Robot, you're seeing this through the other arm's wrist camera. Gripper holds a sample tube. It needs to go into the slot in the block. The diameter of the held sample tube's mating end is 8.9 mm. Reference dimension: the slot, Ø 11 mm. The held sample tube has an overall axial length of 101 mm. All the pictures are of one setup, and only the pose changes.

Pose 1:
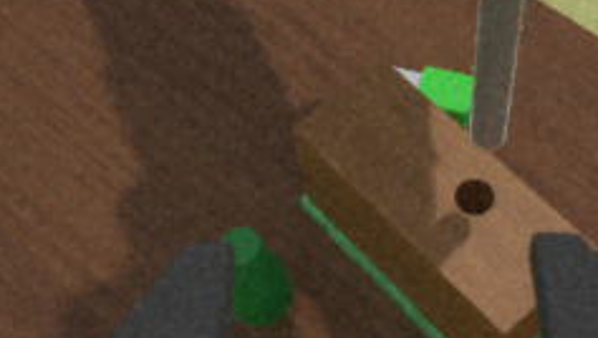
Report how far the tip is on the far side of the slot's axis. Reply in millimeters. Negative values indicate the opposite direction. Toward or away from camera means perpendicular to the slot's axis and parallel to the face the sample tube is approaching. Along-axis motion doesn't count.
1.5
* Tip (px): [486, 138]
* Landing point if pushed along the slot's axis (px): [477, 192]

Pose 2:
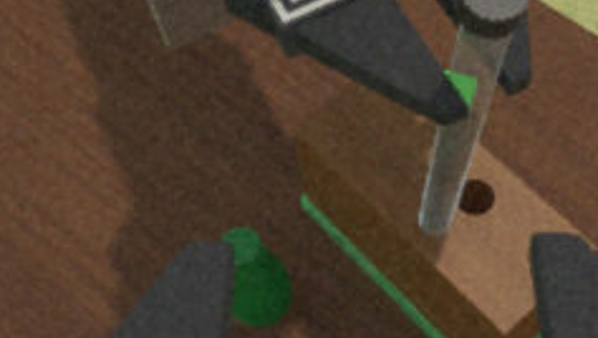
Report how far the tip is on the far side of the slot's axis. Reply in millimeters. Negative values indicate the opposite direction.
-9.9
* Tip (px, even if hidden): [435, 221]
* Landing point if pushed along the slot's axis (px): [434, 225]

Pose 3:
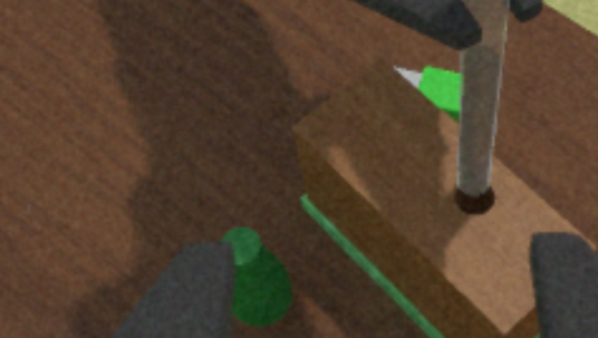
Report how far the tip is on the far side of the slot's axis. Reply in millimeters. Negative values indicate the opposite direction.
2.5
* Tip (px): [472, 181]
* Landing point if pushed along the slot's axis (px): [472, 188]
